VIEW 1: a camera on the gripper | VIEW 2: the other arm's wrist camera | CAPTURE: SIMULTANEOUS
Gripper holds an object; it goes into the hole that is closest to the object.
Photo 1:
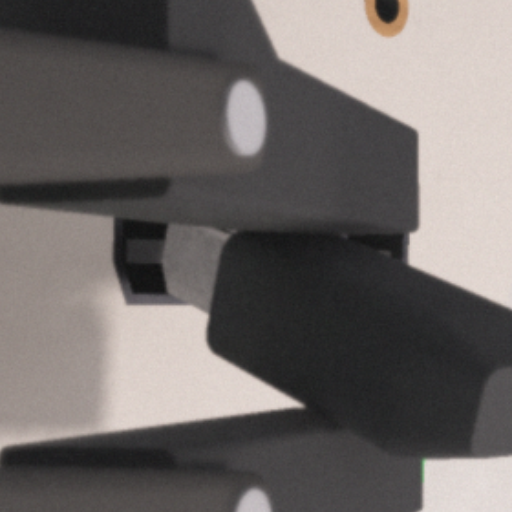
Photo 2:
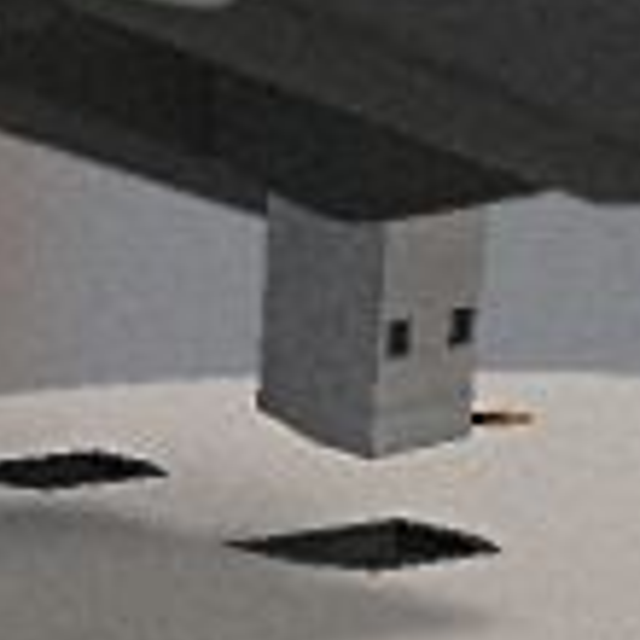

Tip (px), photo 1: (199, 254)
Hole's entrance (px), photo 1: (160, 252)
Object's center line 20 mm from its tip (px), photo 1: (332, 320)
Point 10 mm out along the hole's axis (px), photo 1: (230, 257)
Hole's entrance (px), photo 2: (374, 546)
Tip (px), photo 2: (372, 424)
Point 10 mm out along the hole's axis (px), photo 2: (371, 332)
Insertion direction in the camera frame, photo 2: [0.02, 0.99, 0.16]
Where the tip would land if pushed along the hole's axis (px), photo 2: (373, 546)
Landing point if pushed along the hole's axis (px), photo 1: (161, 251)
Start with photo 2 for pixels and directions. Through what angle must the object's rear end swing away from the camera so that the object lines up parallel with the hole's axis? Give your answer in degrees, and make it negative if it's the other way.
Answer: +13
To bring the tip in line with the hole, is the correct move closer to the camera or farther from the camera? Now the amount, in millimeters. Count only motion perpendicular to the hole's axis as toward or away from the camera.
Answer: 0 mm
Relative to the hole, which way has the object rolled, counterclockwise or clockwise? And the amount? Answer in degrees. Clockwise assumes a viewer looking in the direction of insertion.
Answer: 0 deg
